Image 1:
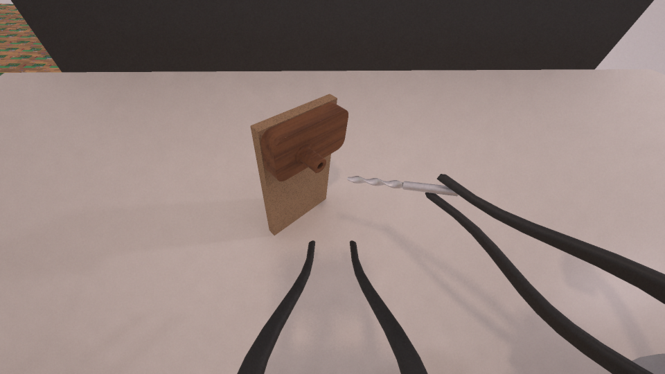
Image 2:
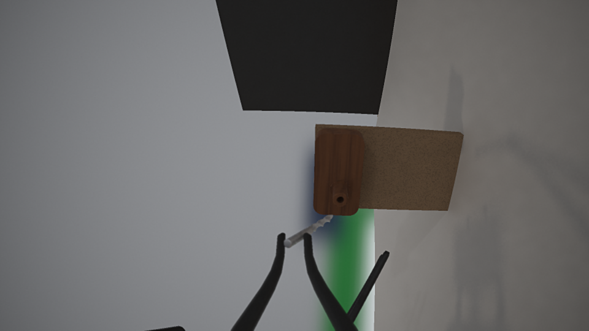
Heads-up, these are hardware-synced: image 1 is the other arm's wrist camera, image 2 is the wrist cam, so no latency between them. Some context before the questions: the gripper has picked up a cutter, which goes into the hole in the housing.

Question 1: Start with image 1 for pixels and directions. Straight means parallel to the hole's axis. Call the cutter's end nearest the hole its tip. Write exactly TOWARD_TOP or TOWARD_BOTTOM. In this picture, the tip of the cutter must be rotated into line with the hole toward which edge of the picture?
TOWARD_TOP
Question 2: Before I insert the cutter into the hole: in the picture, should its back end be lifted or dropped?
Dropped
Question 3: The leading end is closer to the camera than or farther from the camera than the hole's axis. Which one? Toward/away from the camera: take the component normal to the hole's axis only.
Closer
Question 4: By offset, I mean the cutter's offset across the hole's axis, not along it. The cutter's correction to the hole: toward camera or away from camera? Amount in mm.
Away from camera, 5.2 mm.
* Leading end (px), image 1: (348, 178)
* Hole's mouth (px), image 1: (320, 166)
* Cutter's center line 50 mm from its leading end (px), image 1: (437, 189)
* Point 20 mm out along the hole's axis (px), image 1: (342, 183)
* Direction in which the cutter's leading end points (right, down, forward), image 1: [-0.86, -0.12, 0.49]
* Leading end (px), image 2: (330, 217)
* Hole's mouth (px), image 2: (340, 200)
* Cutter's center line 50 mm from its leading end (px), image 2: (296, 238)
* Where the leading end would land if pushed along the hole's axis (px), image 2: (331, 199)
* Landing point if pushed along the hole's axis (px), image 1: (321, 158)
